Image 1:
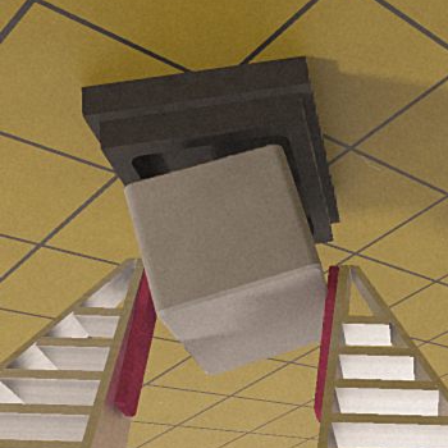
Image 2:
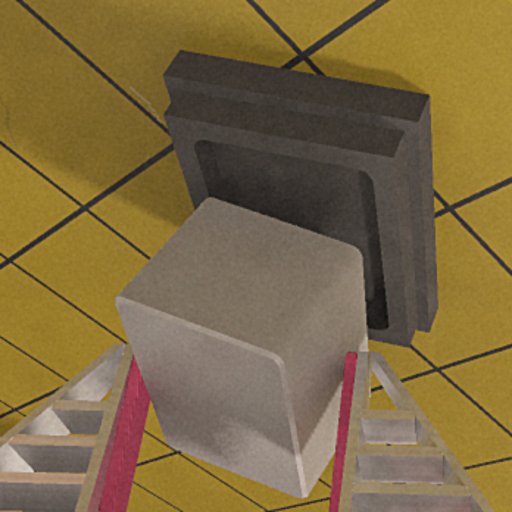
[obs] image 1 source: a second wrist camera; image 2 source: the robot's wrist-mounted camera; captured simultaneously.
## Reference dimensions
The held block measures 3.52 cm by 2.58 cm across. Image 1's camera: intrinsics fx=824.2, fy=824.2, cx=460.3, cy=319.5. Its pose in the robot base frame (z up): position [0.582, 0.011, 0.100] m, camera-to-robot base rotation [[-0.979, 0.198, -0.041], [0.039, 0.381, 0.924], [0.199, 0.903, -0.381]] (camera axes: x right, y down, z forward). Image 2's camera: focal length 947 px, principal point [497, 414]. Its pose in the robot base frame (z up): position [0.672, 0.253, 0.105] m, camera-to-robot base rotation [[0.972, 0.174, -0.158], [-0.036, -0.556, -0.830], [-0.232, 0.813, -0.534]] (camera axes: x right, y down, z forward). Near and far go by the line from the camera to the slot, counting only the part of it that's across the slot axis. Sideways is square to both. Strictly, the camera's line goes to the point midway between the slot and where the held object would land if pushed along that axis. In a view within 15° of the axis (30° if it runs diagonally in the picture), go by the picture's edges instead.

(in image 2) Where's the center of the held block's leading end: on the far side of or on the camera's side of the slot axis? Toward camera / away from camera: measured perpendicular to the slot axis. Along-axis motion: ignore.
far side
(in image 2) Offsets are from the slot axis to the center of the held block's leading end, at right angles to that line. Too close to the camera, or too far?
Too far.
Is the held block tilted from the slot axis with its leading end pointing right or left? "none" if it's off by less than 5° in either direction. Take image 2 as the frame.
right
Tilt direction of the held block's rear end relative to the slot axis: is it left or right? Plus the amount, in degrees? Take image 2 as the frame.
10° left
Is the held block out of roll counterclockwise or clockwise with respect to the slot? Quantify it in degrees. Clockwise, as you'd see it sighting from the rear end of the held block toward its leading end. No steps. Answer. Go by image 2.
1° clockwise
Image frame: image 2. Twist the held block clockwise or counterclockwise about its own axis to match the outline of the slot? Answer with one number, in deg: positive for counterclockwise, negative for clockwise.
1
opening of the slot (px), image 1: [232, 201]
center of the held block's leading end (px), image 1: [224, 211]
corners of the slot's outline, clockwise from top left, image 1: [127, 157], [287, 133], [316, 236], [188, 257]
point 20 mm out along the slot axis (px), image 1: [243, 295]
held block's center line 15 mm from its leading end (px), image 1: [246, 285]
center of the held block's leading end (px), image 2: [295, 302]
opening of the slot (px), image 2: [299, 244]
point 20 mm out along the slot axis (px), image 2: [252, 342]
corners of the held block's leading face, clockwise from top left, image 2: [209, 196], [360, 247], [369, 394], [243, 347]
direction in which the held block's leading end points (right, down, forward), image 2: [0.37, -0.73, 0.57]
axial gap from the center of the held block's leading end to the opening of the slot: 6 mm
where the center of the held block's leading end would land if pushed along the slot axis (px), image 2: [309, 273]
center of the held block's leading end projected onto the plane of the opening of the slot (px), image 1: [221, 182]
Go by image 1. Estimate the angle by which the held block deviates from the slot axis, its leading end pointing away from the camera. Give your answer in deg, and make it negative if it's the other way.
-3
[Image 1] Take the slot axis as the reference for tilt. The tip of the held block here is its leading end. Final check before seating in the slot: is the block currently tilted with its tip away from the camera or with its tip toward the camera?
It is tilted with its tip 3° toward the camera.
